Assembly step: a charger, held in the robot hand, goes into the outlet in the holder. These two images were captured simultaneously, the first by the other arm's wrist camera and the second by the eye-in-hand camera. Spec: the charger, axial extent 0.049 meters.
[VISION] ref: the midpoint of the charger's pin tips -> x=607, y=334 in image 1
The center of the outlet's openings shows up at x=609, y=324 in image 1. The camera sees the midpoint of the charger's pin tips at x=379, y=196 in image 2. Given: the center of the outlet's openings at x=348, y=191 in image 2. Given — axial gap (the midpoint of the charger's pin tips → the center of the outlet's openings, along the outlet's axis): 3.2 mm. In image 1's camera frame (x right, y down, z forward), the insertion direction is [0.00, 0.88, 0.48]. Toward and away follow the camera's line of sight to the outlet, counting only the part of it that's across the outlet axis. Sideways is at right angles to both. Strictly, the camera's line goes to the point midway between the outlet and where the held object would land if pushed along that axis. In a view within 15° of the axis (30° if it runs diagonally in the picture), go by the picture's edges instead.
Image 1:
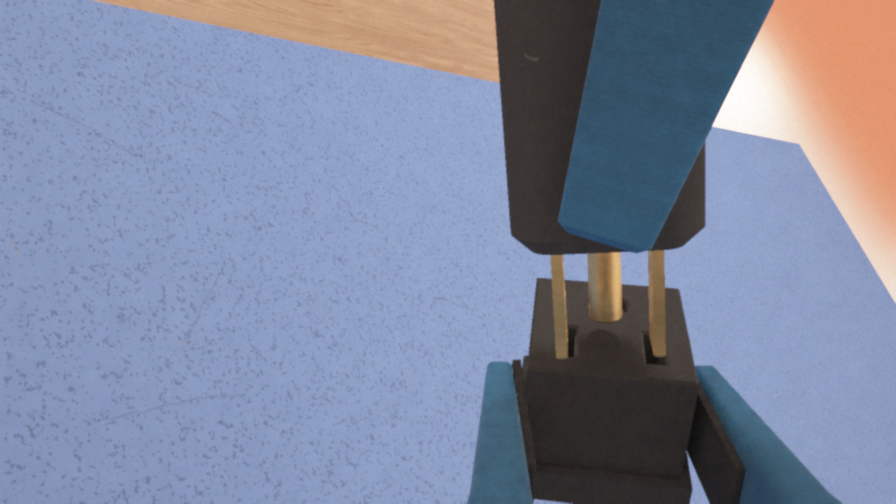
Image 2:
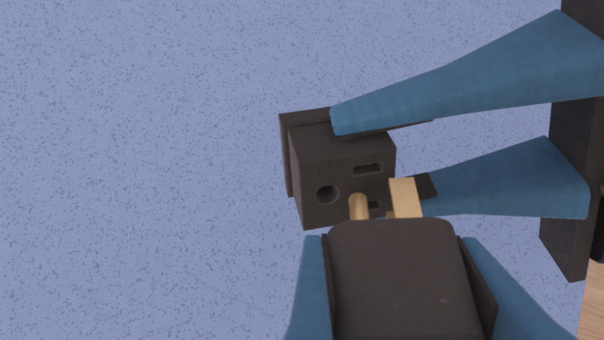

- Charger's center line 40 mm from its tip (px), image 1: x=596, y=44
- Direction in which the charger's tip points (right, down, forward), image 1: [0.09, 0.95, 0.29]
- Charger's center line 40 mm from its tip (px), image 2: x=401, y=334
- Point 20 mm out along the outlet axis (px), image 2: x=370, y=242
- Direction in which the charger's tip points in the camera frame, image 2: [-0.01, -0.69, 0.73]
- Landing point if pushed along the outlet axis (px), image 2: x=376, y=189
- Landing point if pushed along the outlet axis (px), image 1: x=605, y=353
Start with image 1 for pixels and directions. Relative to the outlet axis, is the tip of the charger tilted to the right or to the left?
Right
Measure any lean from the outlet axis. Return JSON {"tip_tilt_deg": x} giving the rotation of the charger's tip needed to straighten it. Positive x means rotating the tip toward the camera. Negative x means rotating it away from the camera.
{"tip_tilt_deg": -10}
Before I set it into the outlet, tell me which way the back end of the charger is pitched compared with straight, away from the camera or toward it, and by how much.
Away from the camera by 10°
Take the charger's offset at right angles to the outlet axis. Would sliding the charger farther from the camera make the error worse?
No
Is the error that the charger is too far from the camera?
No
